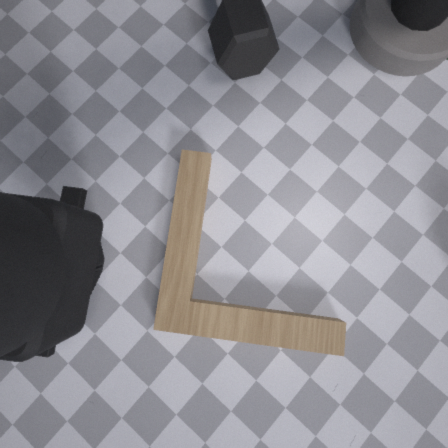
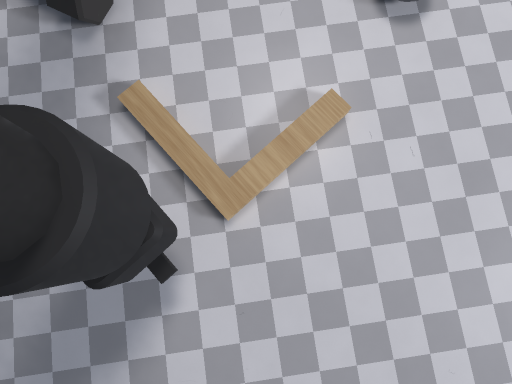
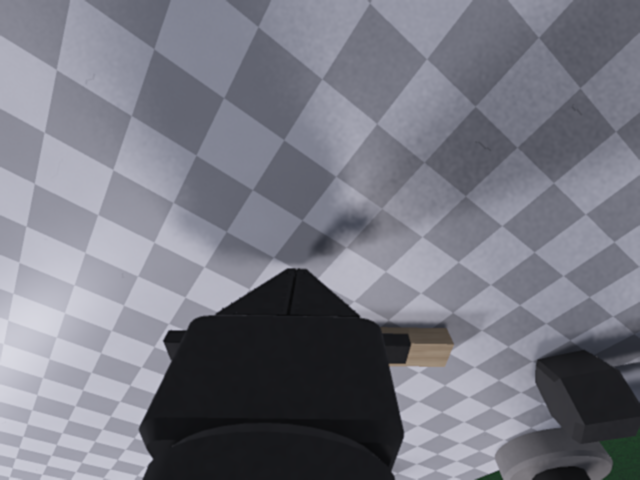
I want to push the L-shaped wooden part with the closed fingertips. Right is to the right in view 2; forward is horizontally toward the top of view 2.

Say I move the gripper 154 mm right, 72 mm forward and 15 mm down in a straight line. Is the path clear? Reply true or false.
false
